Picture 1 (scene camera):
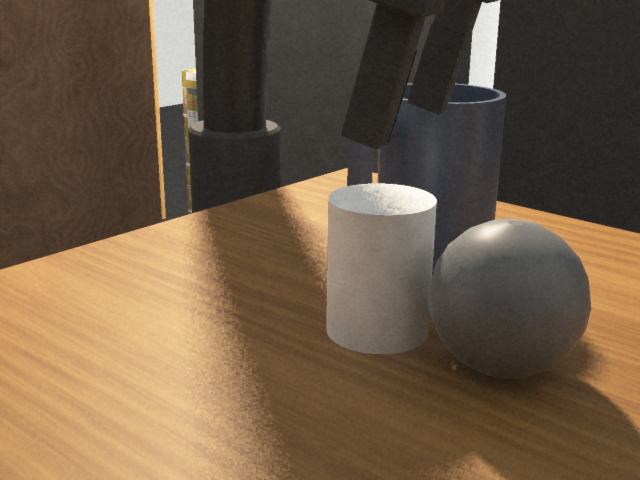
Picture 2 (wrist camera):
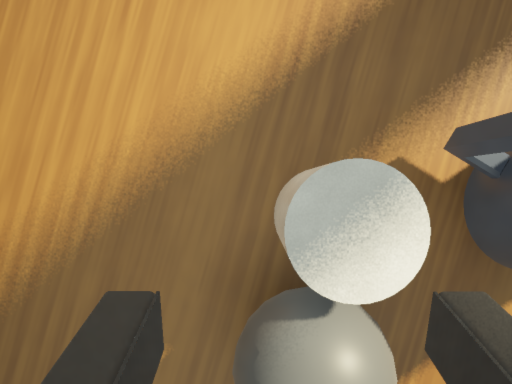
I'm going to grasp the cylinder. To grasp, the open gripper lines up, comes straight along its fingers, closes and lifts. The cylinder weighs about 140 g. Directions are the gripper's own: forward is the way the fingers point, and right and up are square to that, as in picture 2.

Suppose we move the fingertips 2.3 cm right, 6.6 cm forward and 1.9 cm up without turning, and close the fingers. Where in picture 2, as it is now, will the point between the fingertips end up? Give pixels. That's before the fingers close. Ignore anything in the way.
(339, 179)

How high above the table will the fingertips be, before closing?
5.6 cm

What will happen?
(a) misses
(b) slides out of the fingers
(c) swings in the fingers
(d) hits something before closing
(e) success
e

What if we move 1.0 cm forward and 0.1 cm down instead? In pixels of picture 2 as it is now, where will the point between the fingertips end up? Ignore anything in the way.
(291, 301)

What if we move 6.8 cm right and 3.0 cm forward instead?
(500, 263)

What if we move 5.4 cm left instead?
(68, 320)

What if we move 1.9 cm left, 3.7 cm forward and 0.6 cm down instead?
(227, 271)
